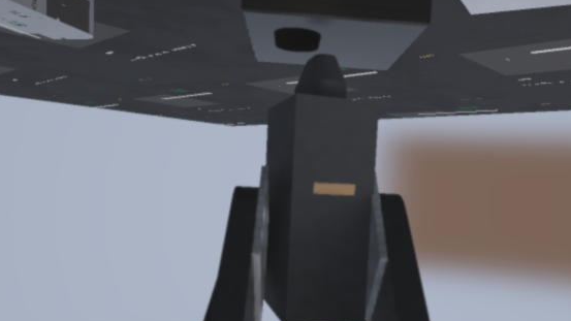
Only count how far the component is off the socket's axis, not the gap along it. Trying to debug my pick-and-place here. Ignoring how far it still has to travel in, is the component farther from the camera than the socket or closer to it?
Closer
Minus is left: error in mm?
5.0 mm
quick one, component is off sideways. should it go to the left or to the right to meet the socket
to the left
